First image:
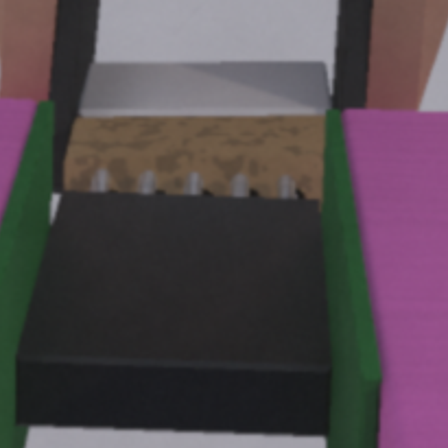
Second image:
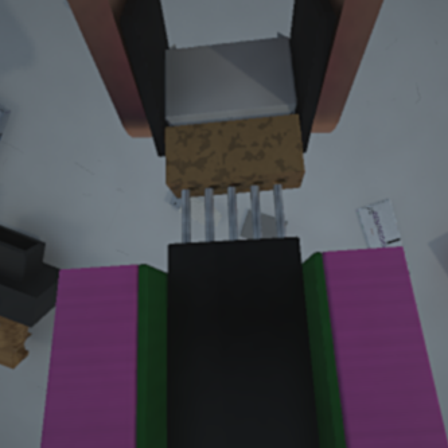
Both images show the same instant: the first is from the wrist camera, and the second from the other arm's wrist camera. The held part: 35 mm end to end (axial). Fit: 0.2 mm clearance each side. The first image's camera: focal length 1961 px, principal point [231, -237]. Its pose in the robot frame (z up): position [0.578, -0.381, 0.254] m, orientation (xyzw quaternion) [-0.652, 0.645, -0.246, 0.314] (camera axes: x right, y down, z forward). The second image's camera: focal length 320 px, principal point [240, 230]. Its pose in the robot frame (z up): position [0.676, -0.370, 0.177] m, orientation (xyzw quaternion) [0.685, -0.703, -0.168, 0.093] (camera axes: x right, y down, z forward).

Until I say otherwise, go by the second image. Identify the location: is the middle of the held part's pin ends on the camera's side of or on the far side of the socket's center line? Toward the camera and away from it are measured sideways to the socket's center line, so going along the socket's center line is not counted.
Camera's side
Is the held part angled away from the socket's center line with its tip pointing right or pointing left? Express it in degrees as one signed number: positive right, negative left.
+1
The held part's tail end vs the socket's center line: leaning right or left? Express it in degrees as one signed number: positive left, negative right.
+1
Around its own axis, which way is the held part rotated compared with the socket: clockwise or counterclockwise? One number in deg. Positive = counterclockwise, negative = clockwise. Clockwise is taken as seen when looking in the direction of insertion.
-2
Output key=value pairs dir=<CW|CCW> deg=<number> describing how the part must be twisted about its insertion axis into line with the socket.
dir=CCW deg=2
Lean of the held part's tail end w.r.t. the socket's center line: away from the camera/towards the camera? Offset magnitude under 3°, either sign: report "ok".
ok
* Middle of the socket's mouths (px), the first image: [202, 201]
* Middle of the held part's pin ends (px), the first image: [194, 180]
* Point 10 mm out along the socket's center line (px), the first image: [200, 252]
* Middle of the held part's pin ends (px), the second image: [231, 188]
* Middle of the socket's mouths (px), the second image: [236, 185]
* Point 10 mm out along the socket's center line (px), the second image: [240, 246]
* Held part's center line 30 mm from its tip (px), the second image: [241, 404]
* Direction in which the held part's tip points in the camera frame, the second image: [-0.05, -0.97, 0.24]
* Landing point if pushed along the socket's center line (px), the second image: [231, 180]
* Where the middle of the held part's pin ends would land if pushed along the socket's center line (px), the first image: [194, 174]
